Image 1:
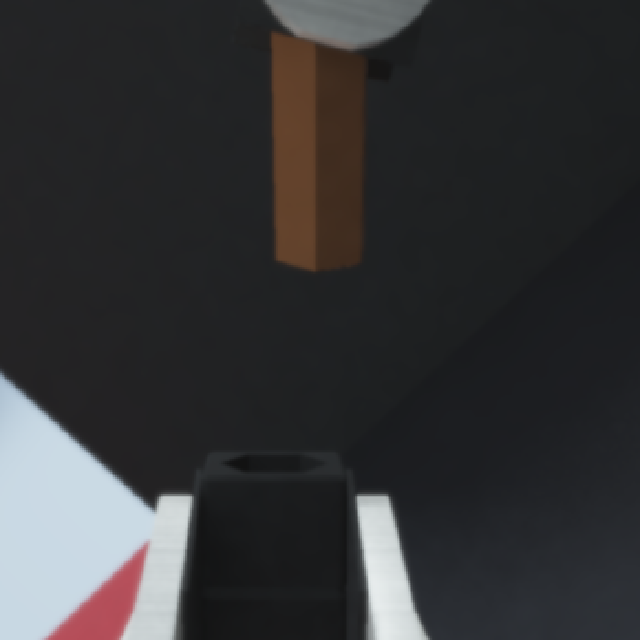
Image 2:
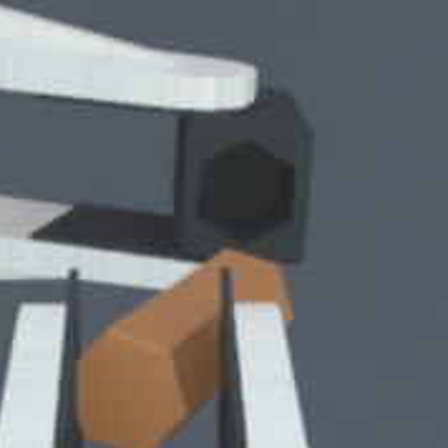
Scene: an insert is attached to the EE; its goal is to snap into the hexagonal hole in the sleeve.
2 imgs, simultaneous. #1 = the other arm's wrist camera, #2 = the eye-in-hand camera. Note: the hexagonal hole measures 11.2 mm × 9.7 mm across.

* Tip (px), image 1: (320, 253)
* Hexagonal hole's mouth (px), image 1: (274, 463)
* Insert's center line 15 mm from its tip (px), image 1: (320, 106)
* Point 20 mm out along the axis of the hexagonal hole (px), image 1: (274, 269)
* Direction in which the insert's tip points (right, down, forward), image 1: [0.02, 0.90, 0.44]
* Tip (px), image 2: (242, 300)
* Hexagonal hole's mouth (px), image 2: (245, 193)
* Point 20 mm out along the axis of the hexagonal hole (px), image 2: (262, 245)
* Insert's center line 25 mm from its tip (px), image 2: (140, 382)
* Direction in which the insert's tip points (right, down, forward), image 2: [0.34, -0.11, 0.93]
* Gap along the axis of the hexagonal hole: 21.6 mm
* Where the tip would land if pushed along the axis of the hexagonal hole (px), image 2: (227, 237)
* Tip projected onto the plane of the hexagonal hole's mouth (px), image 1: (320, 466)
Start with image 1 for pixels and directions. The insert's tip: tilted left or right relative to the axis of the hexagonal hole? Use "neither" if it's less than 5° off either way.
neither
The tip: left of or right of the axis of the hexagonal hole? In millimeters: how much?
Right, 4.7 mm
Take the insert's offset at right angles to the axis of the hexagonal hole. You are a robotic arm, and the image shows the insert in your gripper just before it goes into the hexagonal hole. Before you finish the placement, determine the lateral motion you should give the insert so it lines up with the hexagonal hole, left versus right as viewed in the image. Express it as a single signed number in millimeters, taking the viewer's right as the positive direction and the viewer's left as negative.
-4.7 mm
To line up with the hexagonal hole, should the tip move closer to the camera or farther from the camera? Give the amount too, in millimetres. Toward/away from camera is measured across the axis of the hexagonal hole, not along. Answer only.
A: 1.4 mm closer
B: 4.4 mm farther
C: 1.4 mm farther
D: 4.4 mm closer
C
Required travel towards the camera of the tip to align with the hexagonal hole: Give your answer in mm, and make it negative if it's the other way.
-1.4
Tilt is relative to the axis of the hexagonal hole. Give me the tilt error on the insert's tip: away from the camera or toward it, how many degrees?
Away from the camera, 21°
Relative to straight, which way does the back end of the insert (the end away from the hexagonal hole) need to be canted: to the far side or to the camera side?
Far side
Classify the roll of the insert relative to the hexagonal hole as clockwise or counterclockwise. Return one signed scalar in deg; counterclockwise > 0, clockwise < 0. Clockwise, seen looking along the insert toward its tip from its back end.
+22
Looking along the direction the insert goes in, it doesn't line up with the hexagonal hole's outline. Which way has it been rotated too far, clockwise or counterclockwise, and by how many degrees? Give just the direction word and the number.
counterclockwise 22
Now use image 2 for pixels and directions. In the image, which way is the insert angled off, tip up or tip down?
Tip down
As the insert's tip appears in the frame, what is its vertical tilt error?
Tip tilted down
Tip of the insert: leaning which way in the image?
Right
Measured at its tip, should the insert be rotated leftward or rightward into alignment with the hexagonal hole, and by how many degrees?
Leftward, 21°
